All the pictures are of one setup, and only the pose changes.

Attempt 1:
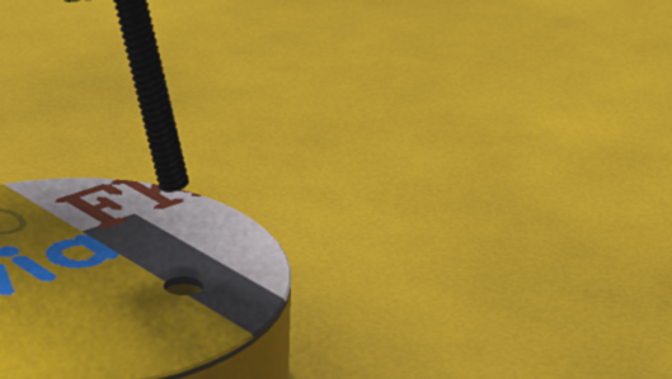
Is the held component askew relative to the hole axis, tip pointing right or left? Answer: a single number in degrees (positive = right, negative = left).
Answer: 11
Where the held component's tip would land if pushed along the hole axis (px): [175, 268]
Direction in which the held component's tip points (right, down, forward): [0.17, 0.83, 0.52]

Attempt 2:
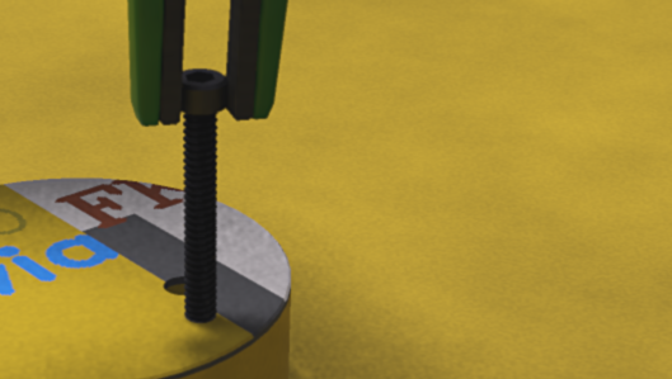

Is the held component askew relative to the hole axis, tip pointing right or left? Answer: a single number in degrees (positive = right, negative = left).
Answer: 0
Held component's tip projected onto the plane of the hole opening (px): [200, 317]
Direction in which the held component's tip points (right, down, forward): [-0.02, 0.87, 0.48]

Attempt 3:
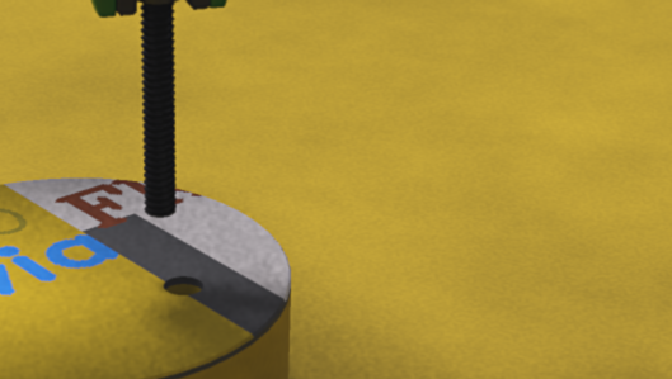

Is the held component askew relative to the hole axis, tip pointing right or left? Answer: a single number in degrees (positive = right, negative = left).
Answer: 0
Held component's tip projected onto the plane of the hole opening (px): [161, 282]
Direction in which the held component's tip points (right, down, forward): [-0.02, 0.87, 0.48]

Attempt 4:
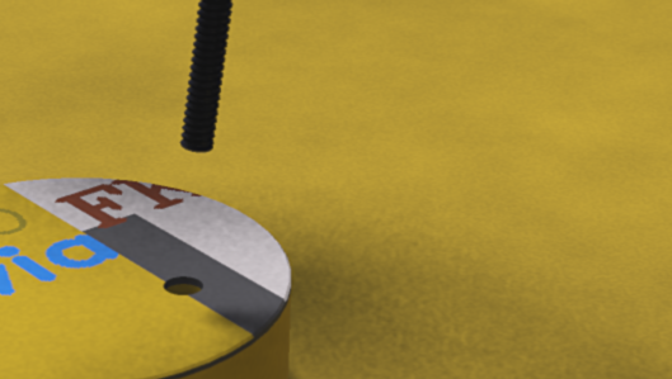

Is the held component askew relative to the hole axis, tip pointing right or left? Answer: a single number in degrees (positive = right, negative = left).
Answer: -7
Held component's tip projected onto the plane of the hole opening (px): [196, 307]
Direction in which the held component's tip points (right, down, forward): [-0.15, 0.89, 0.43]

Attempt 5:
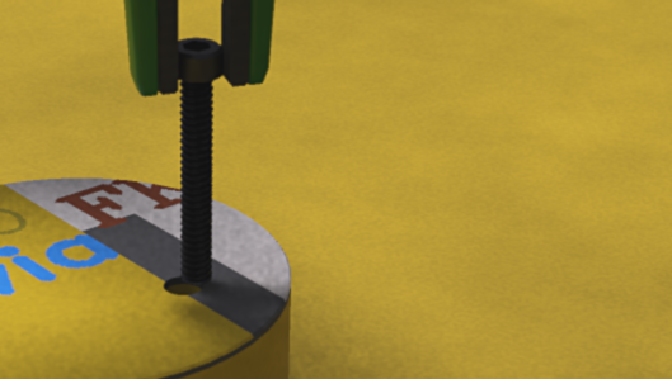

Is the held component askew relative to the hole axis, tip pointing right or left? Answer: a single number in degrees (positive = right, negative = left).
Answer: 0
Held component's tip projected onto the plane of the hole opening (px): [196, 284]
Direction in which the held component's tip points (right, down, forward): [-0.03, 0.87, 0.50]

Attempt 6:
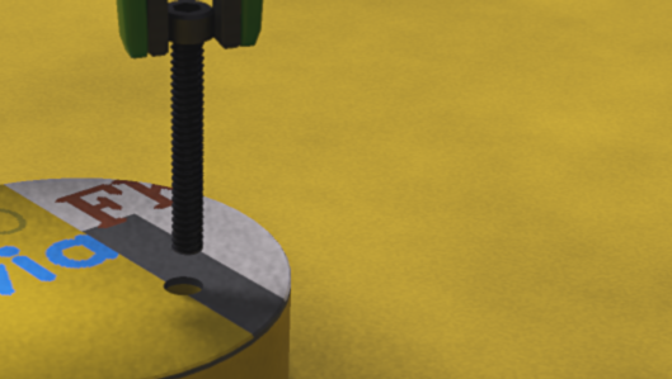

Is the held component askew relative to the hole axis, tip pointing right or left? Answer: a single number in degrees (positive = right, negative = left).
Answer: 0
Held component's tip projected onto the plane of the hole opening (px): [187, 291]
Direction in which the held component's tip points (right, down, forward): [-0.03, 0.87, 0.48]

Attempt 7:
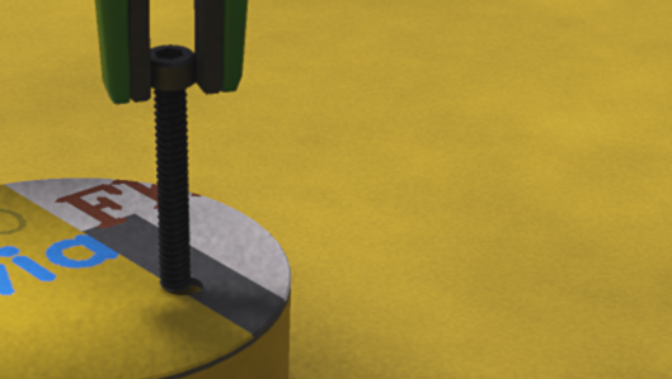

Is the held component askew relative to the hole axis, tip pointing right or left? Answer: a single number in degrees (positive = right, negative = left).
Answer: 1
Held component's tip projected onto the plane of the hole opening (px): [175, 288]
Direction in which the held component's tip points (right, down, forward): [-0.01, 0.86, 0.52]

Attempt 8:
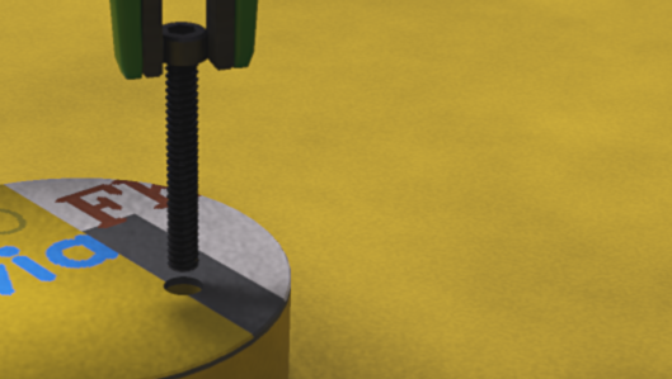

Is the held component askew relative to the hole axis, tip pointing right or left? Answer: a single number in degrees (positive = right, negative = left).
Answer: 0
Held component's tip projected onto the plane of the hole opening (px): [183, 285]
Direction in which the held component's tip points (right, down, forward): [-0.02, 0.87, 0.48]
